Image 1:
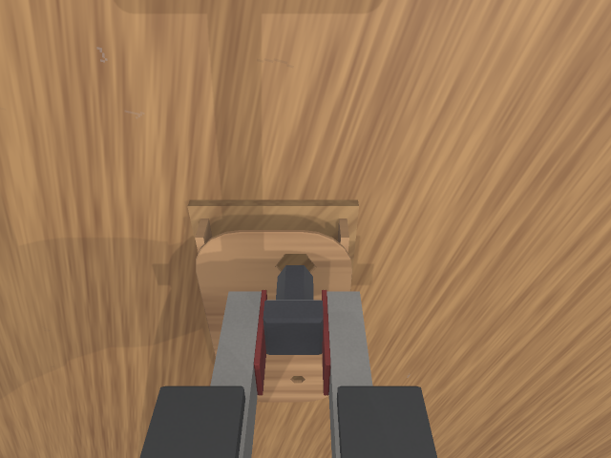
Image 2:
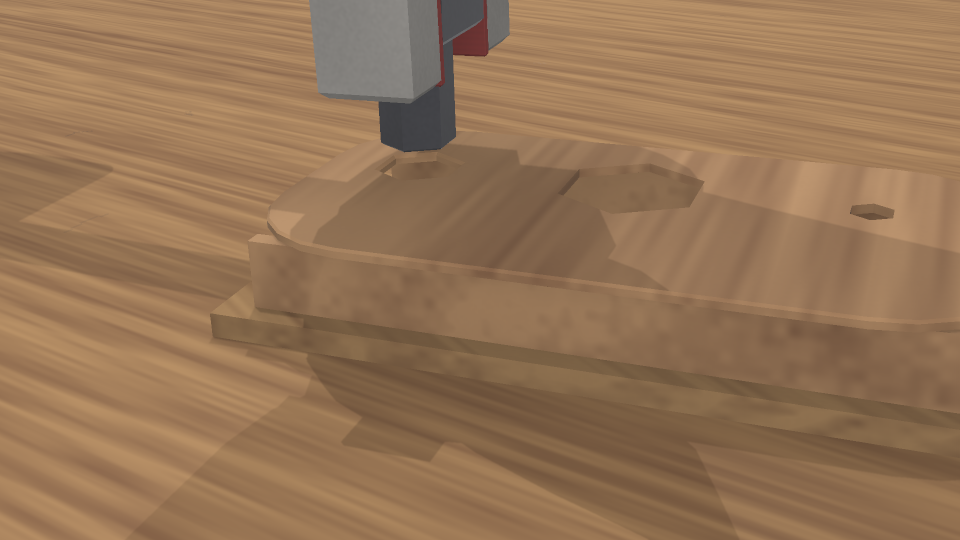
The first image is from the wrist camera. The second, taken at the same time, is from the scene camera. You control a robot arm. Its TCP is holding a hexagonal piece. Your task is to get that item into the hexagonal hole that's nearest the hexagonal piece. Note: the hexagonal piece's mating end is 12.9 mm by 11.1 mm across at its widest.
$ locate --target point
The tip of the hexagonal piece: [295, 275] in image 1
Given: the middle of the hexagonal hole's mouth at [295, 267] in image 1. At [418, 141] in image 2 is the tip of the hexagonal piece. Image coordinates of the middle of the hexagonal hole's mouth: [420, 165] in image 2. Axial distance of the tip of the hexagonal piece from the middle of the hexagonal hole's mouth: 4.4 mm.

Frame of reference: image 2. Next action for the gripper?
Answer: It's lined up and straight, so slide it straight in.
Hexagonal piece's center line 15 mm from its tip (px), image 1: [294, 308]
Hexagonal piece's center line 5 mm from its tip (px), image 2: [417, 113]
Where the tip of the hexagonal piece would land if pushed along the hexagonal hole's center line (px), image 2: [419, 165]
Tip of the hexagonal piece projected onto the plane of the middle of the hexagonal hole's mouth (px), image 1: [295, 267]
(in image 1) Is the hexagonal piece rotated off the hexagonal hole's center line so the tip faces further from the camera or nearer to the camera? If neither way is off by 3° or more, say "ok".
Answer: ok
